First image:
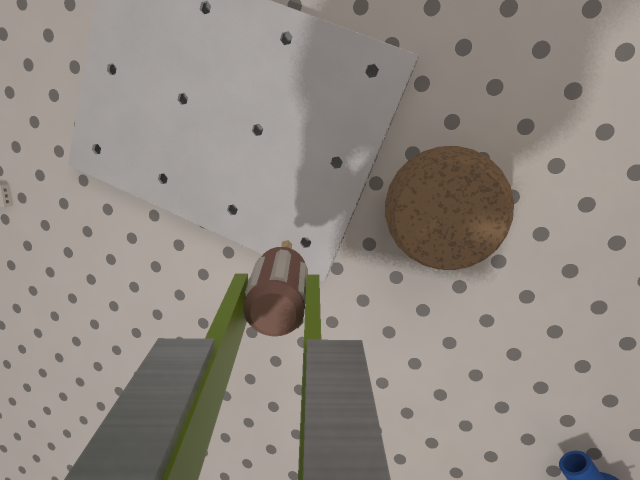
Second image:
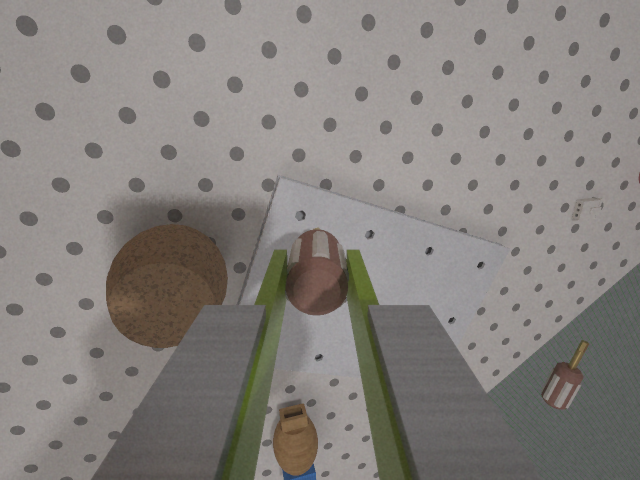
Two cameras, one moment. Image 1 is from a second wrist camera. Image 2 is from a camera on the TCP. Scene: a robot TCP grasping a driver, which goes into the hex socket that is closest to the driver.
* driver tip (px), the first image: (286,245)
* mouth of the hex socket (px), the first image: (305,242)
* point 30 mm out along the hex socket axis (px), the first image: (290,256)
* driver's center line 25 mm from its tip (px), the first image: (283,262)
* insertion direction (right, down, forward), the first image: [0.23, -0.23, 0.94]
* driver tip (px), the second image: (316,232)
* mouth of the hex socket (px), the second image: (300,215)
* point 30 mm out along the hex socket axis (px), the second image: (312,232)
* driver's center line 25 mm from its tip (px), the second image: (316,246)
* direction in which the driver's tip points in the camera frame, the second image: [0.00, -0.29, 0.96]
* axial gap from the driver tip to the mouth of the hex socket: 21.3 mm
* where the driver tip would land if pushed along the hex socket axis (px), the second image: (308,220)
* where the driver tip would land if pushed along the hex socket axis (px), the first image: (297,236)
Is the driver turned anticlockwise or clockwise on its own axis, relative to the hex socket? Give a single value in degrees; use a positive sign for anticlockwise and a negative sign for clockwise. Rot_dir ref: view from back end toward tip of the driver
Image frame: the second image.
4
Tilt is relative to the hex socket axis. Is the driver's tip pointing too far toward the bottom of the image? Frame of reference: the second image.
Yes
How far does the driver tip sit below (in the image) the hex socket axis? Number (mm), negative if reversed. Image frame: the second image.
3.4
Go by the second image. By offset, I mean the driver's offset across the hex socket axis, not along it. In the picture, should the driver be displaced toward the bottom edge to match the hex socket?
No
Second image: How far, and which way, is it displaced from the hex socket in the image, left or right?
4.8 mm right
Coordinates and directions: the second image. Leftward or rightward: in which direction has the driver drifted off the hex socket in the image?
Rightward
